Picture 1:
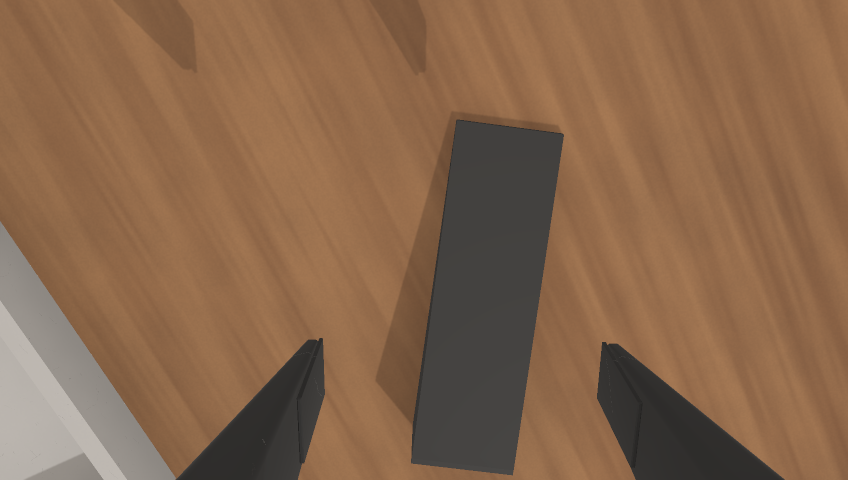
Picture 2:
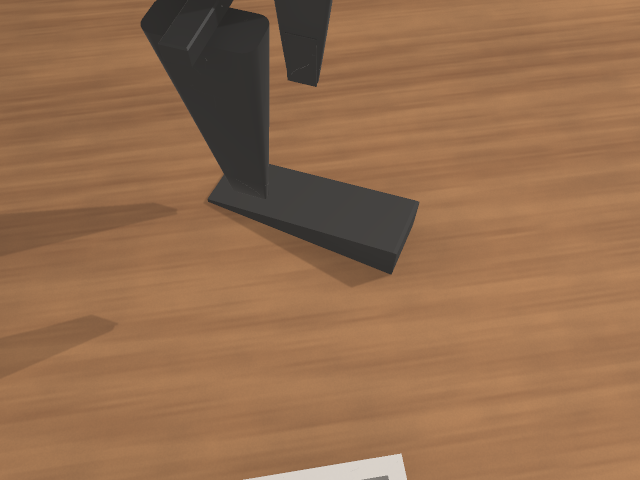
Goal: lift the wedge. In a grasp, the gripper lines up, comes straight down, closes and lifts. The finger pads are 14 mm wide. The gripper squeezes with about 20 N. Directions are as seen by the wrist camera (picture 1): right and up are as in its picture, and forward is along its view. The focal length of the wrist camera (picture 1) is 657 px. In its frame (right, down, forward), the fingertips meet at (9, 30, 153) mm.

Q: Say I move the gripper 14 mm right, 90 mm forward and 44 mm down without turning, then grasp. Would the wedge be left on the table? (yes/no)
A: no
